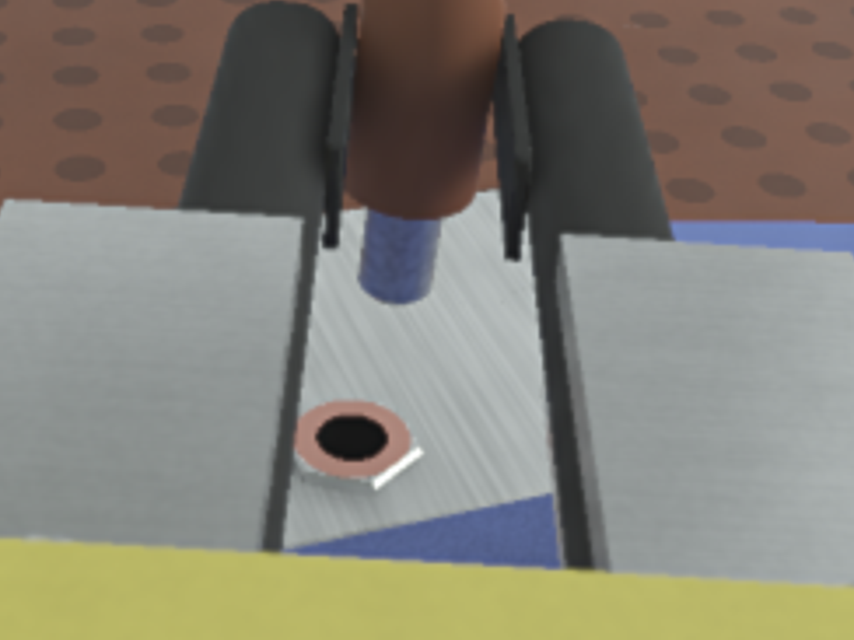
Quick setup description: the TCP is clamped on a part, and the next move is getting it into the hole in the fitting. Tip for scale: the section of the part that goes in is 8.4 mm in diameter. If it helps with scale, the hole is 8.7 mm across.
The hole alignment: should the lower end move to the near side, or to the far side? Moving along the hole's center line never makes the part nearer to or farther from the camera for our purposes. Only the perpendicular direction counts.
far side

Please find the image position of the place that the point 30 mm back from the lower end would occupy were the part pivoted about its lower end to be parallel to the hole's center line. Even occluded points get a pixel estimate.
(411, 49)

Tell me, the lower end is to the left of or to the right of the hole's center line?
right

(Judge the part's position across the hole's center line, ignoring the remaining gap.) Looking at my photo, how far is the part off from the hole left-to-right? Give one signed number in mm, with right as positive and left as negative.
+4 mm

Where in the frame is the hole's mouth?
(352, 437)

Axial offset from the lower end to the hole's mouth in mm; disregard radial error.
22 mm

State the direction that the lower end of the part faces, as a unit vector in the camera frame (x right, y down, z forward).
[-0.12, 0.87, 0.48]

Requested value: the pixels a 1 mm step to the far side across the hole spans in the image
5.5

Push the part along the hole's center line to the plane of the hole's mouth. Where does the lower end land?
(382, 445)

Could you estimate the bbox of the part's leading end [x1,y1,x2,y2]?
[367, 275, 419, 306]

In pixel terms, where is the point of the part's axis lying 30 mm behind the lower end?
(427, 50)

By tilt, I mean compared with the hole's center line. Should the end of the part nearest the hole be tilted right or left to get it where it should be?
right

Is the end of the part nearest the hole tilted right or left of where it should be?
left

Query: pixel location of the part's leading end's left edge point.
(367, 287)

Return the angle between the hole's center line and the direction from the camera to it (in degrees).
50°

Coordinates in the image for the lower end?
(393, 290)
